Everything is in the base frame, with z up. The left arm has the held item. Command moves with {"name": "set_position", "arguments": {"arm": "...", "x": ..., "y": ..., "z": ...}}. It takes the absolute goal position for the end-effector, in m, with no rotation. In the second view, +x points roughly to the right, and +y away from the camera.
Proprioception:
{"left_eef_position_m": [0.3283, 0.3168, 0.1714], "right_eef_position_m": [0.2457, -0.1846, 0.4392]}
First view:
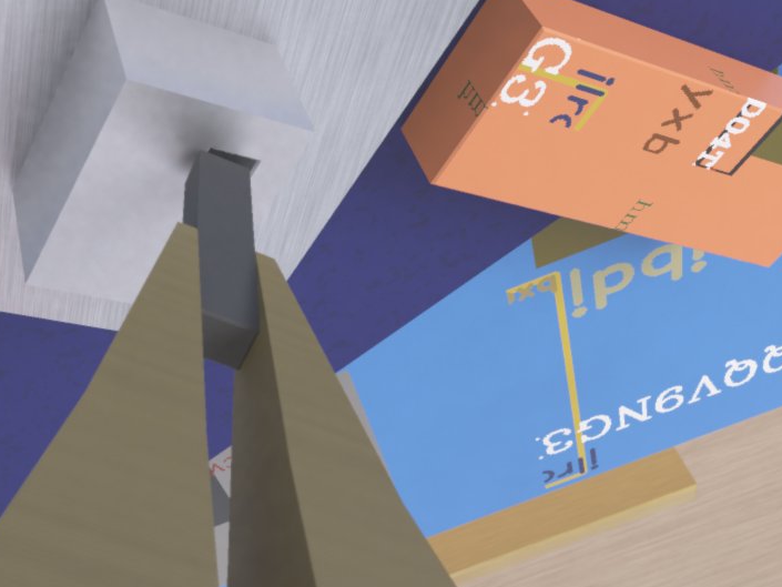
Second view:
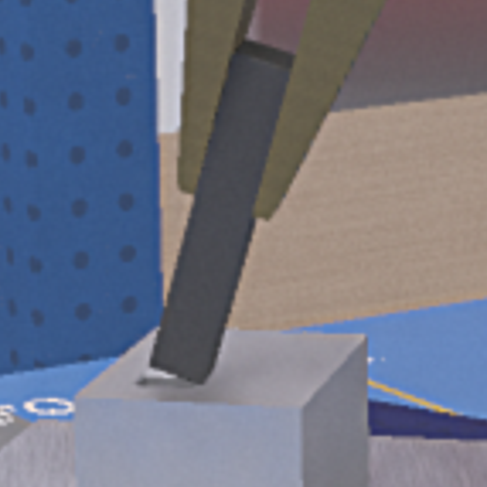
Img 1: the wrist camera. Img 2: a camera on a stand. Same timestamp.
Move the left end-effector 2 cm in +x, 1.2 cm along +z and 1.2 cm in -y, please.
{"name": "set_position", "arguments": {"arm": "left", "x": 0.3483, "y": 0.3048, "z": 0.1834}}
